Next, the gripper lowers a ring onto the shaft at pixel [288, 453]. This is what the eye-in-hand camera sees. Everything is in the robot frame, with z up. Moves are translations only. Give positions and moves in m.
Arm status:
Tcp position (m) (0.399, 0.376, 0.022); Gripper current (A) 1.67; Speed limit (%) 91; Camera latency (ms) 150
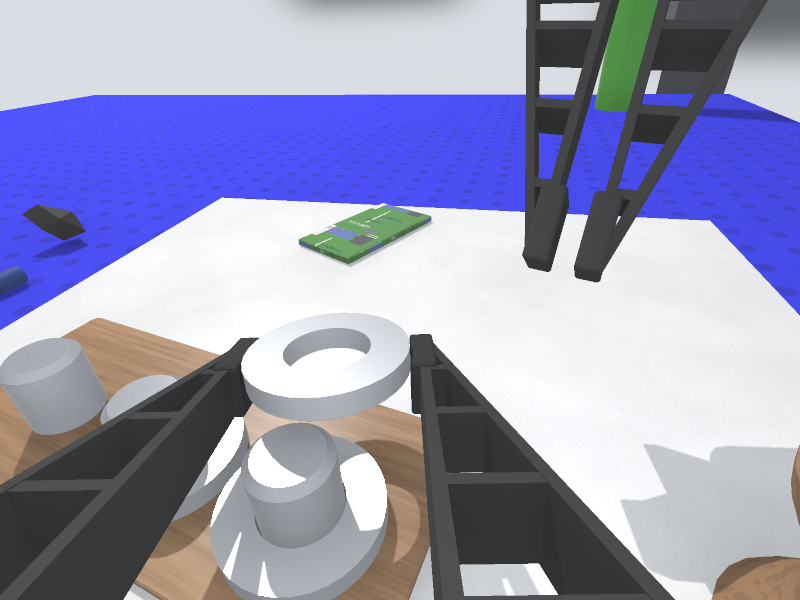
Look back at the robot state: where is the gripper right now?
(0.399, 0.376, 0.022)

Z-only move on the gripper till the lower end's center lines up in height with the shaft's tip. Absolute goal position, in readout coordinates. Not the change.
(0.399, 0.376, 0.018)

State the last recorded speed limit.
91%
